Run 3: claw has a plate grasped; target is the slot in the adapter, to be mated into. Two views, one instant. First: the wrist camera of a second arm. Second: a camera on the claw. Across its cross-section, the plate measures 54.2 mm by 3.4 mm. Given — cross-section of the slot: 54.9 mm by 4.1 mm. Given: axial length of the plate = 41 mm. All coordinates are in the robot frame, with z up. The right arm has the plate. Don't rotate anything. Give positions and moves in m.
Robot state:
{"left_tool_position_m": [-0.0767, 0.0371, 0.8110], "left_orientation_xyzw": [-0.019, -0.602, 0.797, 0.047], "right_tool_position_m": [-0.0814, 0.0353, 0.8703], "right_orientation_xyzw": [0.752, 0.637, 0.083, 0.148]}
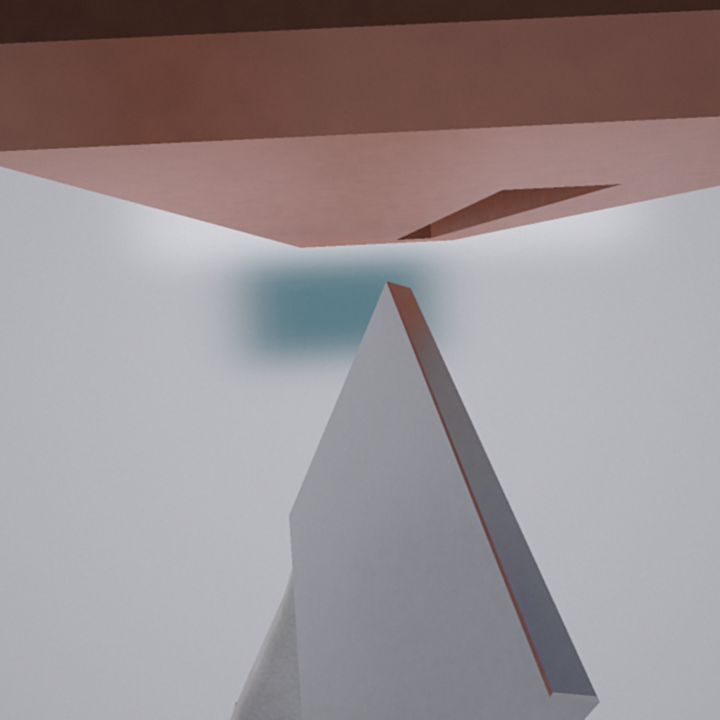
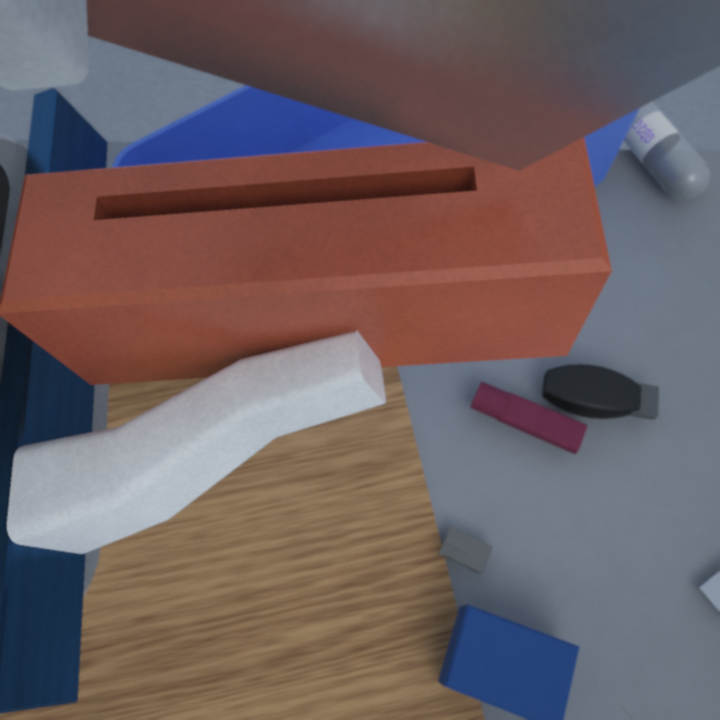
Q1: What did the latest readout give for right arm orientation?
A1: [0.752, 0.637, 0.083, 0.148]
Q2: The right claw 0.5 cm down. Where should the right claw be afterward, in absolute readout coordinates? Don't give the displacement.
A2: [-0.0814, 0.0353, 0.8653]
